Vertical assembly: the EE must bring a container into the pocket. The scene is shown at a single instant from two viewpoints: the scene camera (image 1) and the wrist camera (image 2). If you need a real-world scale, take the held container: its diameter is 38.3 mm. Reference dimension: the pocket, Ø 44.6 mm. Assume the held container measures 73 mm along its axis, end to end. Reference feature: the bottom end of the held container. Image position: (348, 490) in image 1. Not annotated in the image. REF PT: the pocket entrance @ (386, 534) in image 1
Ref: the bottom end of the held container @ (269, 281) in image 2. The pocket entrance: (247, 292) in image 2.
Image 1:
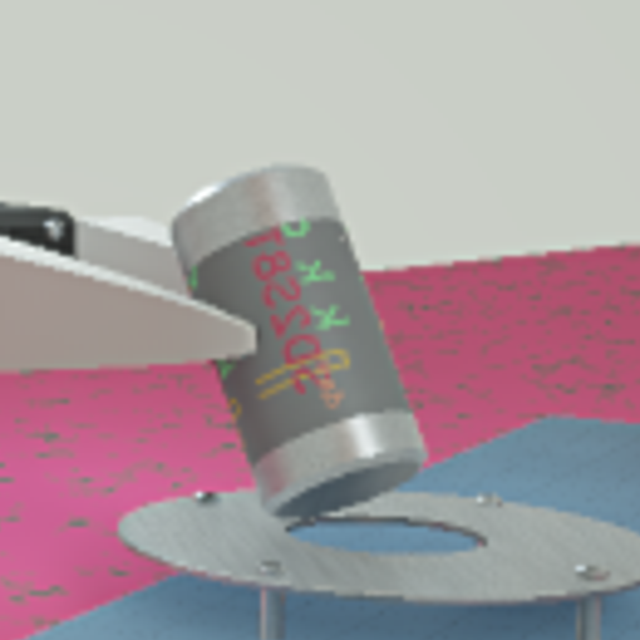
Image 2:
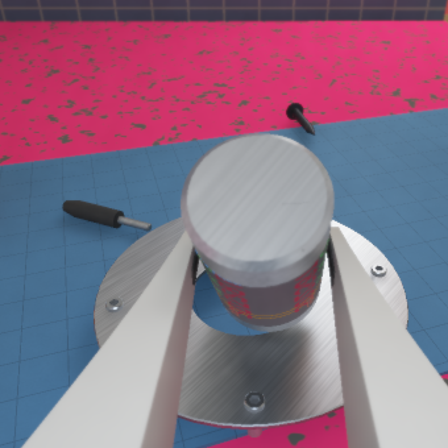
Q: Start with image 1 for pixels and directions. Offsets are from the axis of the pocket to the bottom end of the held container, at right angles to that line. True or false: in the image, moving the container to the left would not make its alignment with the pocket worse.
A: False
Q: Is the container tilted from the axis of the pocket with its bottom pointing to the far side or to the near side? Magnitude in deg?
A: 23 deg to the near side
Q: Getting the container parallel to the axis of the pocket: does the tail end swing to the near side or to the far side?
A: near side
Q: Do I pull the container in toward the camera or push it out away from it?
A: Push it out away from the camera, 3.7 mm.
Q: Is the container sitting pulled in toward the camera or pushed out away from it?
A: Pulled in toward the camera, 3.7 mm.
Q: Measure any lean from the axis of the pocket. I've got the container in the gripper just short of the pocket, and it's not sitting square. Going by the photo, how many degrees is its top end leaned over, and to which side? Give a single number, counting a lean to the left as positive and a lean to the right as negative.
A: 22°
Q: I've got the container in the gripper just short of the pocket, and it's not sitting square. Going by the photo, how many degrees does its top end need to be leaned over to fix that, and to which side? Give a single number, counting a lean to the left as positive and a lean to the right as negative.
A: -22°
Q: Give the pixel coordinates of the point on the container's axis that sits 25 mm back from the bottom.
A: (312, 388)
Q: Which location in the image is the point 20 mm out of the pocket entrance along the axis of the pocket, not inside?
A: (391, 446)
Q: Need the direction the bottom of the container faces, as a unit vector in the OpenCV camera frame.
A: [0.29, 0.92, -0.25]
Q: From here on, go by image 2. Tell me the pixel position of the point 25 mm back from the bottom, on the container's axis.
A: (266, 259)
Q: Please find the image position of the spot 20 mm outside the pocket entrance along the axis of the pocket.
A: (247, 252)
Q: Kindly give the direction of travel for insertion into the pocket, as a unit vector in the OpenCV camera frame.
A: [-0.03, 0.82, 0.57]
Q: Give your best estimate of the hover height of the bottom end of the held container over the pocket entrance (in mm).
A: 10.1
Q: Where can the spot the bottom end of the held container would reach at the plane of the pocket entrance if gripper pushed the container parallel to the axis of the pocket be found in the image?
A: (268, 301)
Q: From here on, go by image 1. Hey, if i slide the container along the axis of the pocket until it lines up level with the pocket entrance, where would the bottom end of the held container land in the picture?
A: (345, 535)
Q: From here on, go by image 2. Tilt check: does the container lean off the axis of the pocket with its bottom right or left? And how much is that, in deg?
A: 4 deg right
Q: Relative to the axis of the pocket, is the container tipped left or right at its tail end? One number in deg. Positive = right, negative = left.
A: -4
